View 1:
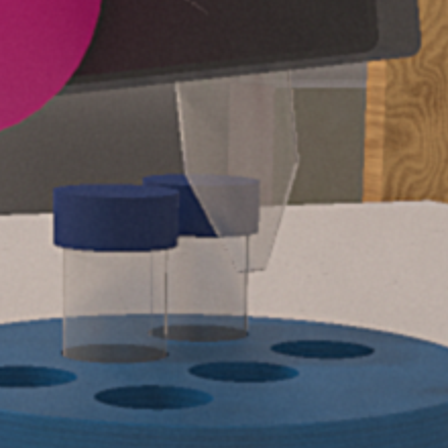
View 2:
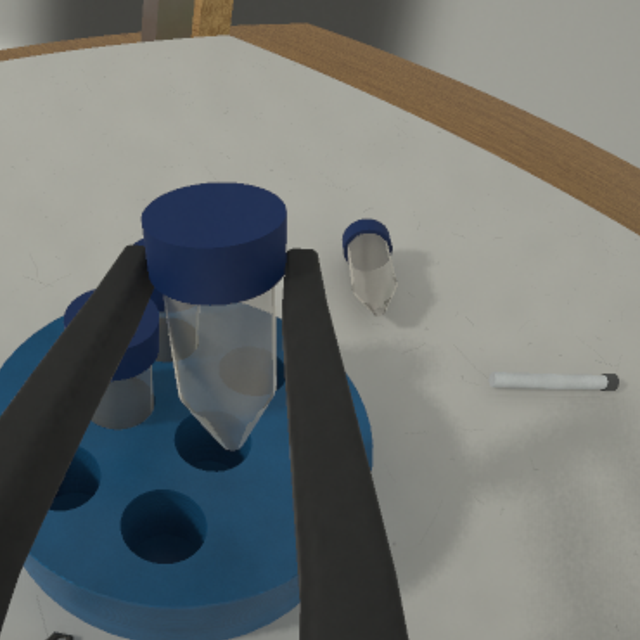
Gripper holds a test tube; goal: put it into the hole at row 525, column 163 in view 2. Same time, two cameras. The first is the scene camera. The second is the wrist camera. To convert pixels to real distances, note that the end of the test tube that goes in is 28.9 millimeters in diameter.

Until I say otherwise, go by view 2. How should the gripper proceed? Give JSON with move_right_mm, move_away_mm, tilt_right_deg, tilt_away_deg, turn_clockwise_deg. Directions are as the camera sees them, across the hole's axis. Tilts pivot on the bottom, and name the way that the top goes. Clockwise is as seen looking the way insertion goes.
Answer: {"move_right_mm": -21.8, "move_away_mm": -15.7, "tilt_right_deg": 8, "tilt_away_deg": -4, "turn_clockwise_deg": 0}
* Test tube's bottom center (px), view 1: (252, 270)
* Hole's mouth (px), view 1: (153, 397)
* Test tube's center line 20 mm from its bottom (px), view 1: (244, 192)
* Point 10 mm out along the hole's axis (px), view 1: (154, 358)
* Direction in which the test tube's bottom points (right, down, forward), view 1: [0.10, 0.99, 0.13]
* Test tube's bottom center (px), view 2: (232, 441)
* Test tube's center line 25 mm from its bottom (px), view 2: (227, 387)
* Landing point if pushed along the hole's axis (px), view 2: (226, 491)
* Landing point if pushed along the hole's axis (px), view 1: (249, 389)

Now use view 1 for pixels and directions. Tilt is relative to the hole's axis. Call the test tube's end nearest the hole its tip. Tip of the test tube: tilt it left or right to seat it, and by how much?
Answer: Left by 7°

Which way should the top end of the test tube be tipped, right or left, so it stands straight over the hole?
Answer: It should be tipped right.
